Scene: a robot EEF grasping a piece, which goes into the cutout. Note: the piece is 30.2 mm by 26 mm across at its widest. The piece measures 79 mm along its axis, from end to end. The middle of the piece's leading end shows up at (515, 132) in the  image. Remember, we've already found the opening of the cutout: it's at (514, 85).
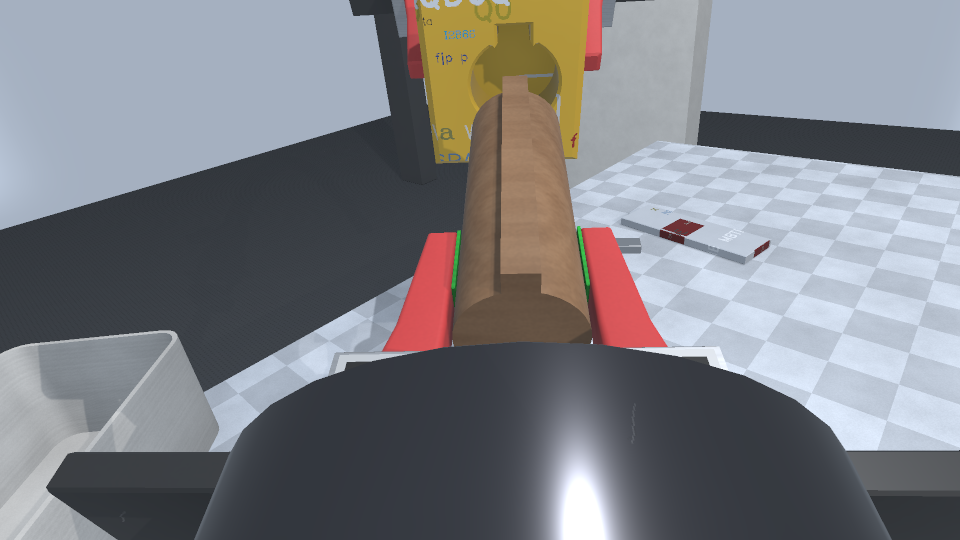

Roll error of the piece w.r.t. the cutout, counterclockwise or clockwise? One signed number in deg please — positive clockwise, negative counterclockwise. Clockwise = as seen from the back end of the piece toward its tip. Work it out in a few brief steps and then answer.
Across its tip, its midline runs from (472, 134) to (559, 131)
Matched to the cutout, that would run from (472, 134) to (559, 131)
So it's rolled about 0°
Answer: 0
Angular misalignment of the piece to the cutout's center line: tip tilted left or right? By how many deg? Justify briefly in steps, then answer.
Tip at (515, 132)
50 mm back along its center line: (518, 240)
If it were straight, that would be at (518, 240)
The difference has a component of 0.0 px left
At about 4.41 px/mm, that's 0.0 / 4.41 = 0.0 mm
Its back end leans asin(0.0 / 50) = 0° that way
Answer: 0 deg
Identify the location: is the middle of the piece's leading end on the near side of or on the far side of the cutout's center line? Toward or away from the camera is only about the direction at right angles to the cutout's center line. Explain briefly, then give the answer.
Tip at (515, 132), cutout at (514, 85)
Gap along the axis ≈ 29.3 mm
Pushed straight in, it lands at (514, 89)
Its miss has a component of 4.4 px to the far side
Scale that way ≈ 2.87 px/mm
Offset = 4.4 / 2.87 = 1.5 mm
Answer: far side
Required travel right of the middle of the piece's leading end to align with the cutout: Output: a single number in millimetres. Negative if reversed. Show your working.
Tip at (515, 132), cutout at (514, 85)
Gap along the axis ≈ 29.3 mm
Pushed straight in, it lands at (514, 89)
Its miss has a component of 0.3 px left
Scale that way ≈ 2.98 px/mm
Offset = 0.3 / 2.98 = 0.1 mm
Answer: 0.1
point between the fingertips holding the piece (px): (518, 240)
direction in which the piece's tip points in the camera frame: [0.04, -0.68, 0.73]
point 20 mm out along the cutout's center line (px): (515, 113)
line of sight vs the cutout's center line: 24 deg
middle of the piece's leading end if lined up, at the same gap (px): (515, 127)
